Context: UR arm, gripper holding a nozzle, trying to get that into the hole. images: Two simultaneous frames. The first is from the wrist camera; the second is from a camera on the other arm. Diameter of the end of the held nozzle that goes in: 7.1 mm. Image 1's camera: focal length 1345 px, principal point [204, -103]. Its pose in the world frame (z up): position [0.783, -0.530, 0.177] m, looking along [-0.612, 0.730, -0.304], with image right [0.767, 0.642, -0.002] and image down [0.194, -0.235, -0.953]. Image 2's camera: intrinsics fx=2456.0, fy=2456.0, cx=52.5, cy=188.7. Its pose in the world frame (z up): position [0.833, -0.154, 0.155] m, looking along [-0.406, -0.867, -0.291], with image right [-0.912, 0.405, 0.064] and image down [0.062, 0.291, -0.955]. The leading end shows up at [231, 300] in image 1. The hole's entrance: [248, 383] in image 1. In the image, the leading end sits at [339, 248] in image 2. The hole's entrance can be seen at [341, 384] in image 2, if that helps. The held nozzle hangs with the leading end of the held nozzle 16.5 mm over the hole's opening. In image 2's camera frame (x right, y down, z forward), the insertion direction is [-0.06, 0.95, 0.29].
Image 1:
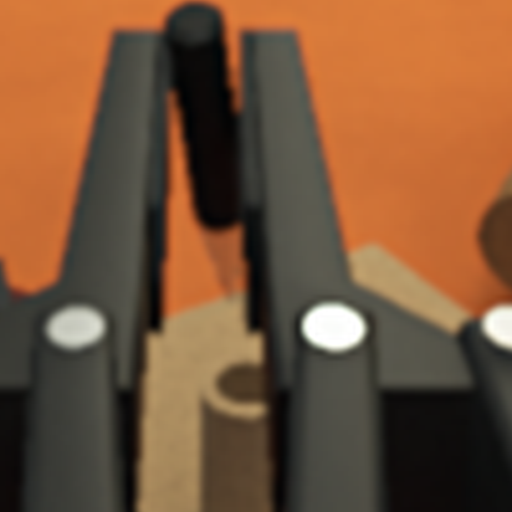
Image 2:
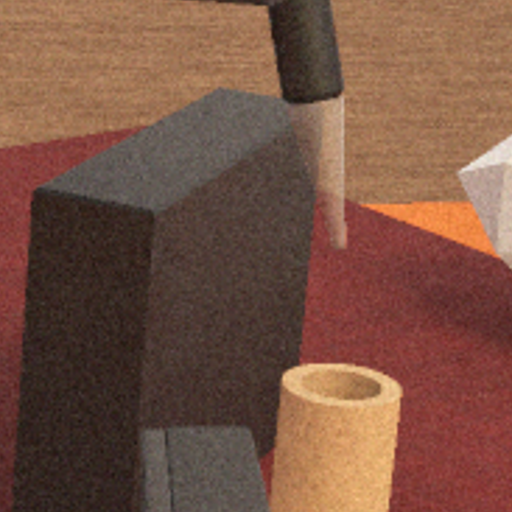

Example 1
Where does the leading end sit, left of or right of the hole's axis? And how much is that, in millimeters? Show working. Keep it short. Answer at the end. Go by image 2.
Leading end at [339, 248], hole at [341, 384]
Gap along the axis ≈ 16.5 mm
Pushed straight in, it lands at [326, 373]
Its miss has a component of 16.3 px left
Scale that way ≈ 8.1 px/mm
Offset = 16.3 / 8.1 = 2.0 mm
Answer: 2.0 mm left
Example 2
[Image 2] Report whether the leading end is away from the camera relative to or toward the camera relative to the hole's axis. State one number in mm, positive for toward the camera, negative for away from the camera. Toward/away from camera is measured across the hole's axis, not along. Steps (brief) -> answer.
Image 2: leading end at [339, 248], hole at [341, 384]
Image 1: leading end at [231, 300], hole at [248, 383]
Let g be the gap along the axis, d the offset away from image 2's camera, and s the offset to the right in image 2
s ≈ -2.0 mm
In image 2 it looks 16.7 mm out along the axis: 0.93 g + 0.36 d = 16.7
In image 1 it looks -2.5 mm across the axis (right is positive): -0.94 d - 0.34 s = -2.5
Solving: g = 16.6 mm, d = 3.4 mm
Answer: -3.4
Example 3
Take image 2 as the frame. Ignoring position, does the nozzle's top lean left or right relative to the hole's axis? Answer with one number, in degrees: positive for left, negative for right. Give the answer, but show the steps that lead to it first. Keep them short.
Leading end at [339, 248]
20 mm back along its center line: [312, 87]
If it were straight, that would be at [355, 91]
The difference has a component of 43.3 px left
At about 8.27 px/mm, that's 43.3 / 8.27 = 5.2 mm
Its top leans asin(5.2 / 20) = 15° that way, so its leading end points right
Answer: 15
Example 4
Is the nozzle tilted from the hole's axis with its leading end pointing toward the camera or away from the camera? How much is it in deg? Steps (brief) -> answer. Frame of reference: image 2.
If it were straight, the nozzle would be seen about 72° from end-on
It's seen about 84° from end-on
Its top leans 84 - 72 = 12° away from the camera, so its leading end points toward the camera
Answer: 12 degrees toward
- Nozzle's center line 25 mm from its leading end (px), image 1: [215, 181]
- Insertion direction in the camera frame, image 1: [0.00, 0.95, 0.30]
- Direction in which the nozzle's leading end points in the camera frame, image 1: [0.10, 0.81, 0.58]
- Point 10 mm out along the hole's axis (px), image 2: [349, 308]
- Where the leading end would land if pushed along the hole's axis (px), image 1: [231, 396]
